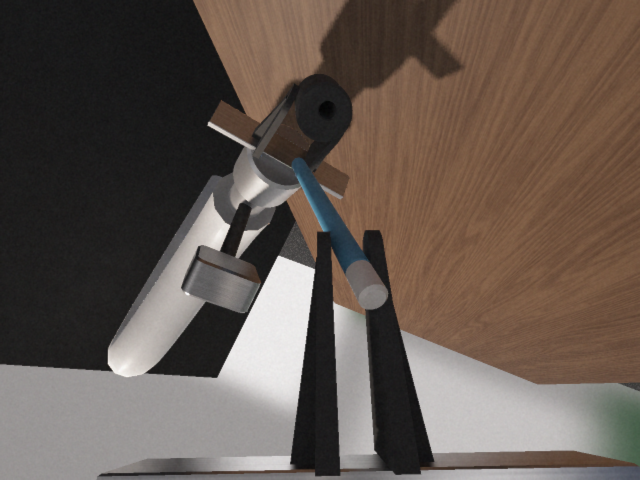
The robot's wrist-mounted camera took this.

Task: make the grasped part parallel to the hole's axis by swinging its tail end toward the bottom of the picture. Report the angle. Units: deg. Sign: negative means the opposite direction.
3

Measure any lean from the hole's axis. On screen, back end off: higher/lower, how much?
Higher, 3°

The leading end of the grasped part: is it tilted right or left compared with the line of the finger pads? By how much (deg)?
left, 12°

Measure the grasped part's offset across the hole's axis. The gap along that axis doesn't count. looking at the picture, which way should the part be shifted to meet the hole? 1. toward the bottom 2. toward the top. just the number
2

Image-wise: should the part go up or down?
Up

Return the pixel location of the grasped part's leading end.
(295,158)

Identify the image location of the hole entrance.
(327,110)

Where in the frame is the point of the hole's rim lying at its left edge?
(319,110)

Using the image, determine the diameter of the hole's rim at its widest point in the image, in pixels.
18 px

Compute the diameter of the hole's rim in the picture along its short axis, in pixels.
17 px

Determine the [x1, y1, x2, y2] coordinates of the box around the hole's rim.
[319, 101, 336, 119]

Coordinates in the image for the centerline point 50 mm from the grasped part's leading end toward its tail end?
(311,186)

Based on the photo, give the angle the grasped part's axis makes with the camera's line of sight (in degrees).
17°

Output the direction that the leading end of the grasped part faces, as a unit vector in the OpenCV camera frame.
[-0.21, -0.47, 0.86]

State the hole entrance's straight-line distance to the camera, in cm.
20.9 cm

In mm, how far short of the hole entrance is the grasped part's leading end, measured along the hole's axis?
Hard to tell when looking along the axis: roughly 0 to 16 mm. A look from the side would settle it.

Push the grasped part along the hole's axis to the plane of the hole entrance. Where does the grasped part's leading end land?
(294,153)
